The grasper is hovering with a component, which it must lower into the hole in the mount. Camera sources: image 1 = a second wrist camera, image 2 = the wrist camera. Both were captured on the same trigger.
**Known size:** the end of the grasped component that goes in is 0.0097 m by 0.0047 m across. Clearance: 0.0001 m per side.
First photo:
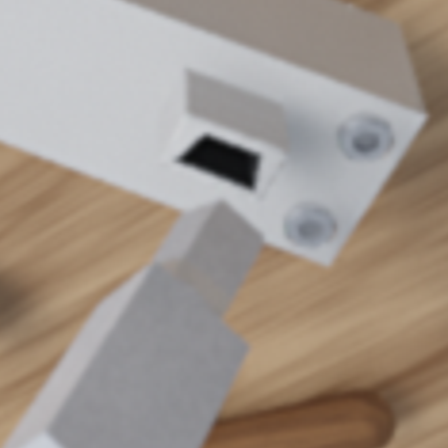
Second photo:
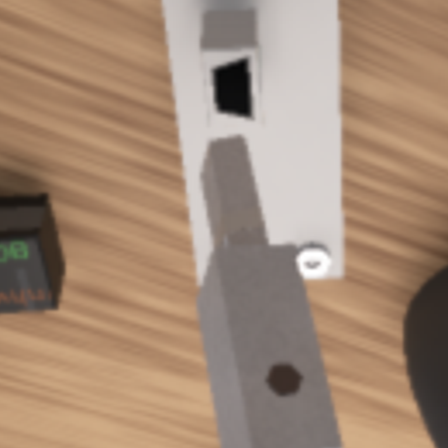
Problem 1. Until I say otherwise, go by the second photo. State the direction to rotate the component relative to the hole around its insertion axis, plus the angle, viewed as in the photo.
counterclockwise, 14°

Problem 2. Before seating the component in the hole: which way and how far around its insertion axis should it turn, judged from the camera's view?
counterclockwise 14°

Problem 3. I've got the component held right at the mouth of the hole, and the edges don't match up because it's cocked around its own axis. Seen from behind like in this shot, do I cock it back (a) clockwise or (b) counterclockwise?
b

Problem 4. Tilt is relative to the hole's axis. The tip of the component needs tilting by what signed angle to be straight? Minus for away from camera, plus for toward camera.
-18°

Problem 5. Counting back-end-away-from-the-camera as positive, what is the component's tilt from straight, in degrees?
18 degrees

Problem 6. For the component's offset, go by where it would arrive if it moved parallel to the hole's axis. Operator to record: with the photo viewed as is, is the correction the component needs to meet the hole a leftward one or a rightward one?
Rightward

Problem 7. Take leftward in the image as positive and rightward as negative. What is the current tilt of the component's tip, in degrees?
10°

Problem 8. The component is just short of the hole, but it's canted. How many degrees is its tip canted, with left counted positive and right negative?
+10°
